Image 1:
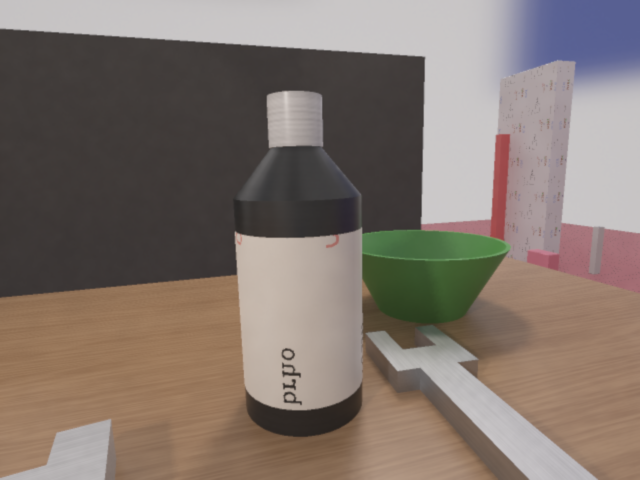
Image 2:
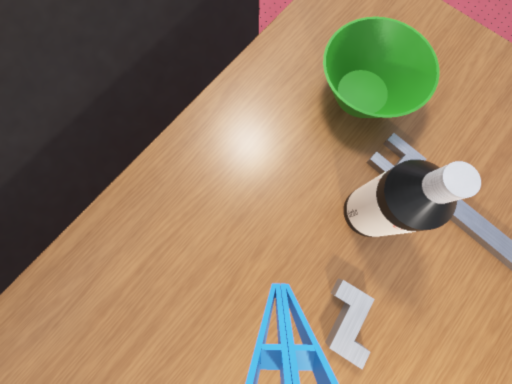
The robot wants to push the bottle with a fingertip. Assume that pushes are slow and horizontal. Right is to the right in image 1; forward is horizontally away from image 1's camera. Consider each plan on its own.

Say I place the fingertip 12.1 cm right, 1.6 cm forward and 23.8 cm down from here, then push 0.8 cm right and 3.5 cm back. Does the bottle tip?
No.

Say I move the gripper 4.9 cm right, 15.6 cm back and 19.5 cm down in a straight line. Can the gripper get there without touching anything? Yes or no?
Yes
